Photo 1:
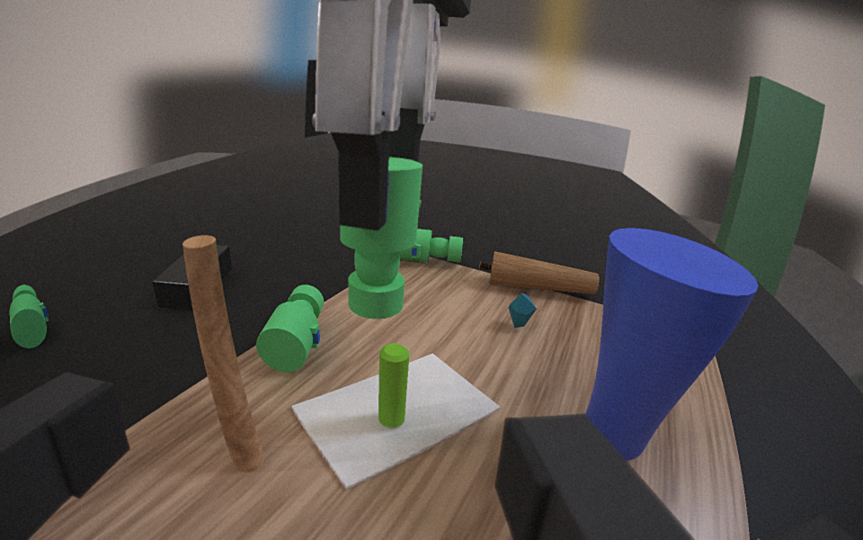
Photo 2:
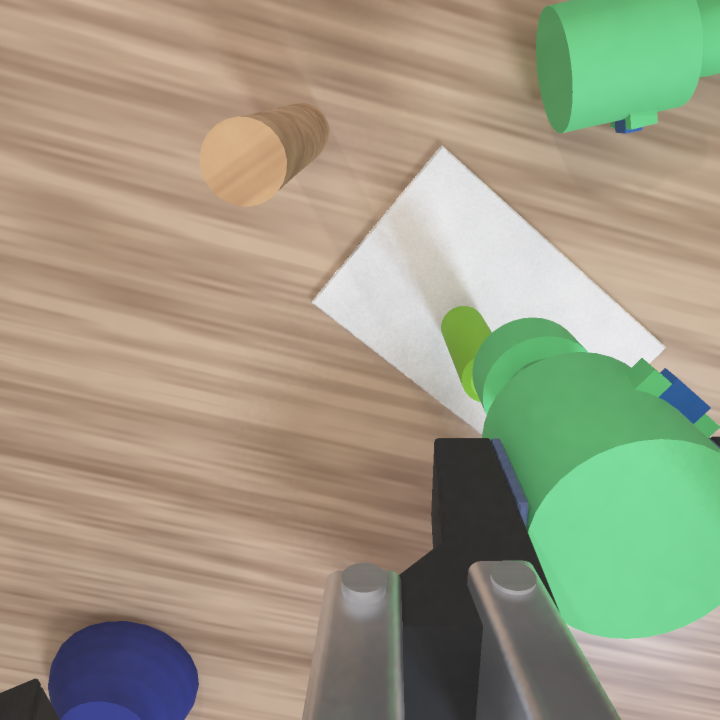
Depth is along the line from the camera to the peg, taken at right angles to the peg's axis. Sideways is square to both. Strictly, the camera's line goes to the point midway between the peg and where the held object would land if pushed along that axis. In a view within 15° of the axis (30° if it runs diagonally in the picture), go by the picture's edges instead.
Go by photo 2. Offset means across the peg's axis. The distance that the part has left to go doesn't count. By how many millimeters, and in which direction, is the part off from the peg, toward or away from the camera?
7.1 mm toward the camera
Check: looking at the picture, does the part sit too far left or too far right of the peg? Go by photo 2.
Too far right
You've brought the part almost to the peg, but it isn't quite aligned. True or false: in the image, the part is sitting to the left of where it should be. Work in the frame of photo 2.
False
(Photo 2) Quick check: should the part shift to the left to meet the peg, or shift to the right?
It should shift to the left.
